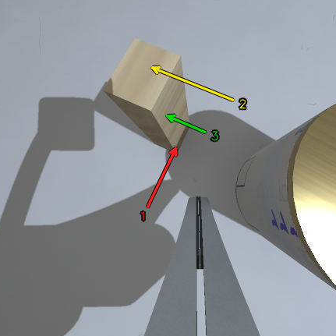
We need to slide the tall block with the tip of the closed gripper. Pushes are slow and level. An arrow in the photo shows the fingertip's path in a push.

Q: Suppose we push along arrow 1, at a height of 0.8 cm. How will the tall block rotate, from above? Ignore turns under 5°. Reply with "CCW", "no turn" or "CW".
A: CCW

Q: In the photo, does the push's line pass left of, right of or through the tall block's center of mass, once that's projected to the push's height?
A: Right of it

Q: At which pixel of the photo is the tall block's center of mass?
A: (162, 115)

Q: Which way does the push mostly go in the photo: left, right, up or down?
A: up
